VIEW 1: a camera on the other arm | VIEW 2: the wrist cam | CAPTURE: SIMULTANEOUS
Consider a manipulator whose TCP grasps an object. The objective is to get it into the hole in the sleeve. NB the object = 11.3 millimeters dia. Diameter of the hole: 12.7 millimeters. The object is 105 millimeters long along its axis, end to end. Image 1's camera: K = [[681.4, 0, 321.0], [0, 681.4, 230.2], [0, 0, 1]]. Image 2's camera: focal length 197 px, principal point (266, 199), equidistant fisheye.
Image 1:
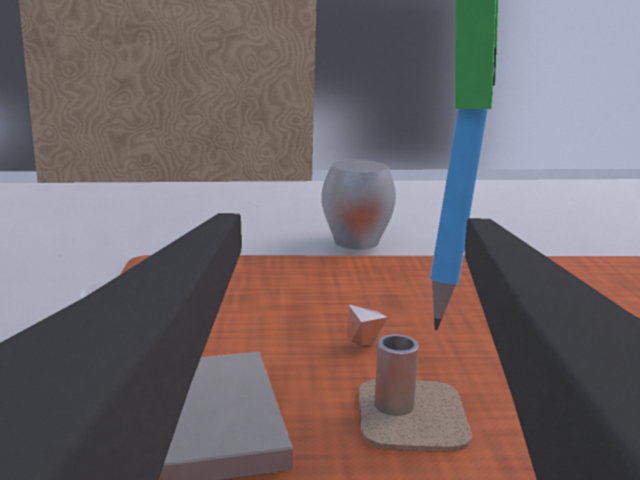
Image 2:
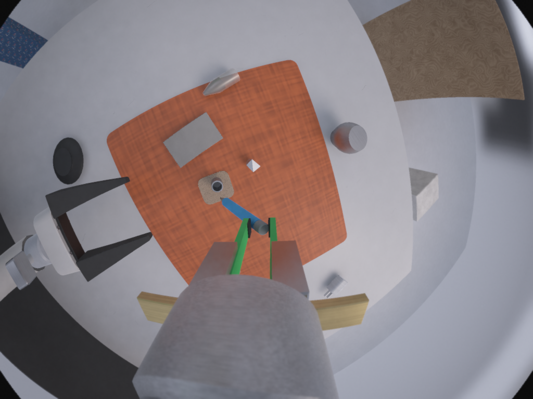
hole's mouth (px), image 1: (398, 343)
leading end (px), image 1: (435, 330)
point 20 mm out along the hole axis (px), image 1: (401, 296)
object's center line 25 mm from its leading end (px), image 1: (446, 267)
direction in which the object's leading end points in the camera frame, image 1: [-0.16, 0.99, 0.02]
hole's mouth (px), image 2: (217, 186)
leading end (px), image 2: (220, 197)
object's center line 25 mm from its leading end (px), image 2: (227, 203)
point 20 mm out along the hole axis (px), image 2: (217, 189)
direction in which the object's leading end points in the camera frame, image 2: [-0.56, -0.27, 0.79]
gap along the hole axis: 6.7 mm
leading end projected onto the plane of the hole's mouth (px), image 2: (220, 196)
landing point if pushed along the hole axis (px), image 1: (434, 345)
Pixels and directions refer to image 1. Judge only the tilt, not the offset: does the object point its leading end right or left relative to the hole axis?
left
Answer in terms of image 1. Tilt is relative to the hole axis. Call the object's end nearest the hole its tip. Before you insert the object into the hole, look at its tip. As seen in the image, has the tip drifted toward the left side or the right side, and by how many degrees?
The left side, 5 degrees
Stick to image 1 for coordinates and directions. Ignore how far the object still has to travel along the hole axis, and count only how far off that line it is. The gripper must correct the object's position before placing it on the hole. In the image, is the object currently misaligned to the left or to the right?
To the right
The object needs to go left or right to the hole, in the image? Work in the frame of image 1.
Left
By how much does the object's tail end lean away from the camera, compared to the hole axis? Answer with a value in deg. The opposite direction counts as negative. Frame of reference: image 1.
+17
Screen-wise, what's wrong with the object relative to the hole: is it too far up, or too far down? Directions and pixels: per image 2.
It's too far down on the screen.
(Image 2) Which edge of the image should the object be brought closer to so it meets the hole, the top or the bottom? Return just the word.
top
